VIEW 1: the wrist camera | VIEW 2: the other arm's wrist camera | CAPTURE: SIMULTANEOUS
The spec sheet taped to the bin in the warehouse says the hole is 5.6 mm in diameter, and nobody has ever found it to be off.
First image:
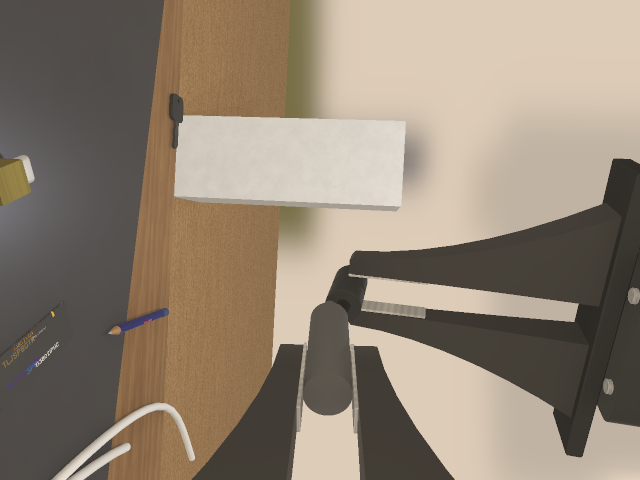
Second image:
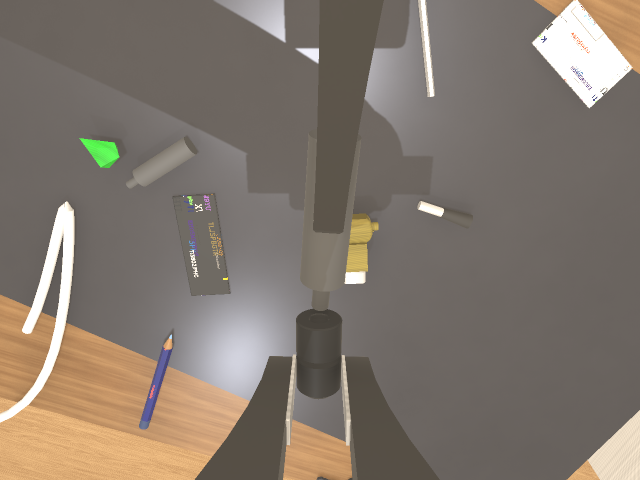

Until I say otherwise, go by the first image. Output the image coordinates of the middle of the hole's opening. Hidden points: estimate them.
[342, 306]
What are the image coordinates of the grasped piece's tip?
[329, 306]
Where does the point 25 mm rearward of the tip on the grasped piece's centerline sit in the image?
[328, 342]
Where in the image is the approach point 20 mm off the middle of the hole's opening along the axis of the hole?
[333, 336]
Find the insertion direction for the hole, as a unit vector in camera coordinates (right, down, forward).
[0.19, -0.36, 0.91]
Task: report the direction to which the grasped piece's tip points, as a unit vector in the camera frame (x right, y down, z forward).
[0.02, -0.30, 0.95]
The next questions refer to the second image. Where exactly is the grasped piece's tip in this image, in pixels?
[320, 306]
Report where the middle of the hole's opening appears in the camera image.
[319, 318]
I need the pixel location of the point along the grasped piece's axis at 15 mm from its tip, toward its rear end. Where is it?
[323, 262]
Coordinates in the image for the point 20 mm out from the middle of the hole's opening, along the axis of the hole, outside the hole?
[319, 252]
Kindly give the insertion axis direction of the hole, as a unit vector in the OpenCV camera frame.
[-0.01, 0.95, 0.32]
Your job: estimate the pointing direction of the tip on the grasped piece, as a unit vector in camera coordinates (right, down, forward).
[-0.08, 0.88, 0.47]
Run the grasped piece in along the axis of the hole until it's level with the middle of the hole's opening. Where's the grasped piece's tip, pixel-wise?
[320, 310]
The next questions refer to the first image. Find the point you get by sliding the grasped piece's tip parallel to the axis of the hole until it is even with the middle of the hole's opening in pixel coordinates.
[330, 304]
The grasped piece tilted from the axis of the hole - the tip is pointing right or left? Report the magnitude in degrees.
8° left
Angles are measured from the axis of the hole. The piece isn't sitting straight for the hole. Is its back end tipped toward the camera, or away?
Toward
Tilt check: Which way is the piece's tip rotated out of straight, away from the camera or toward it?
The tip is rotated 6° away from the camera.
